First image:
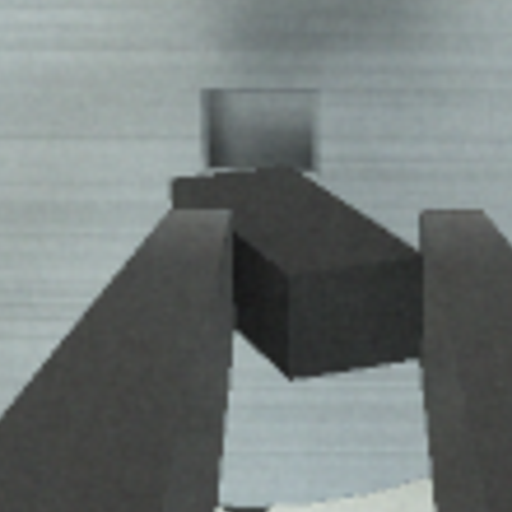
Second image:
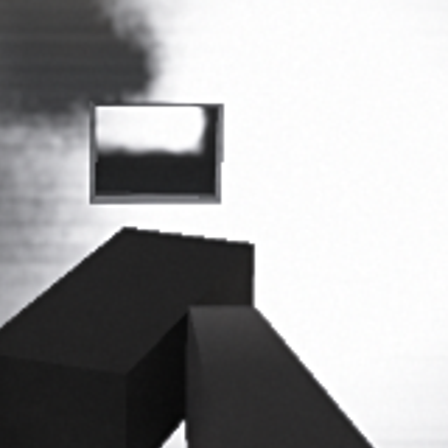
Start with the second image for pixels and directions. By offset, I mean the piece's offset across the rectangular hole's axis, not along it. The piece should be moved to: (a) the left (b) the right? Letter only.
a
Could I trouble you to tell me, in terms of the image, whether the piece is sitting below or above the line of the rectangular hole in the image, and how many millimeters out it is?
Below, 2.2 mm
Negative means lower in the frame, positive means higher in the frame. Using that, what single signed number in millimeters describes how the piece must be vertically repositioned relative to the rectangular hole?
+2.2 mm
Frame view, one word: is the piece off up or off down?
down
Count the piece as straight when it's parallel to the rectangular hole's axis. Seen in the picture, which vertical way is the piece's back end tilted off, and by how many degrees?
Down, 2°
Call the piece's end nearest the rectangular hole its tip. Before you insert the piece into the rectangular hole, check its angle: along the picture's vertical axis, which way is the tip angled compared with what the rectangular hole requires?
Up
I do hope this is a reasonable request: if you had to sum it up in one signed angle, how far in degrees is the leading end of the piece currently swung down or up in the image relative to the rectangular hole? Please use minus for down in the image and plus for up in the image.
+2°
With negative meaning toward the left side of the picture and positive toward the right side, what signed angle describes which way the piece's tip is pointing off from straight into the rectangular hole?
+23°
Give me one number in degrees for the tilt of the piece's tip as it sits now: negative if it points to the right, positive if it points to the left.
-23°
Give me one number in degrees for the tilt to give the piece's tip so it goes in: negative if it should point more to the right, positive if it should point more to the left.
+23°
